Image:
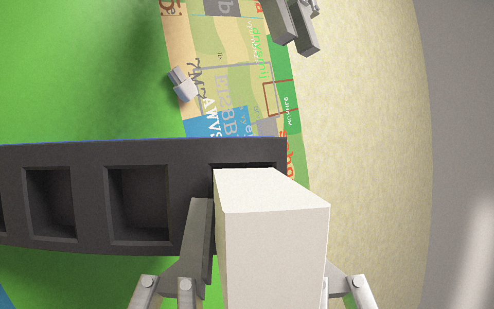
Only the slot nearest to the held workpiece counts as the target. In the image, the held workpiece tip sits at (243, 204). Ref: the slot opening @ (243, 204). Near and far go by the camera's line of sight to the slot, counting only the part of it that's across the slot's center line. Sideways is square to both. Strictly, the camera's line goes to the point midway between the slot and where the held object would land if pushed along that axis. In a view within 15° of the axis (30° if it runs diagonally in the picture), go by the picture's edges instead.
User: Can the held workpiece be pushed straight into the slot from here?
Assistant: No. Tilt the held workpiece's tail end 3° toward the camera, pivoting on its tip. Then slide it straight in.

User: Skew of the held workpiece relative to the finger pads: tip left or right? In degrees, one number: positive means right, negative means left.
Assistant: -10

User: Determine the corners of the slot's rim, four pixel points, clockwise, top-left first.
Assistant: (211, 167), (272, 165), (272, 237), (214, 241)

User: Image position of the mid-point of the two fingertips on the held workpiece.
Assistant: (252, 204)

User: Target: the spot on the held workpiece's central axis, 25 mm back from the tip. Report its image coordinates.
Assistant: (252, 221)

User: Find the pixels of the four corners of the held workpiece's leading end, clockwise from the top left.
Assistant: (214, 169), (271, 168), (270, 235), (216, 239)

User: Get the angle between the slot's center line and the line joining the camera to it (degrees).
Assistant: 15

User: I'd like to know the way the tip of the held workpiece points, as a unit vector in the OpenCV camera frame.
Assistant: [-0.17, -0.11, 0.98]

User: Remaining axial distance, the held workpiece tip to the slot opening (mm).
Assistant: 1 mm

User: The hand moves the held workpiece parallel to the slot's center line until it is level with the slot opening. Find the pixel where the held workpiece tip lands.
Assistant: (243, 204)

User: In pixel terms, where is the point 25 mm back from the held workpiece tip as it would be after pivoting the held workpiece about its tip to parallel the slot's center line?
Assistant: (251, 218)

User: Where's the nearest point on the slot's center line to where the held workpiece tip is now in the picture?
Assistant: (243, 204)

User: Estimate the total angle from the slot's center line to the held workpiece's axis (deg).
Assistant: 3
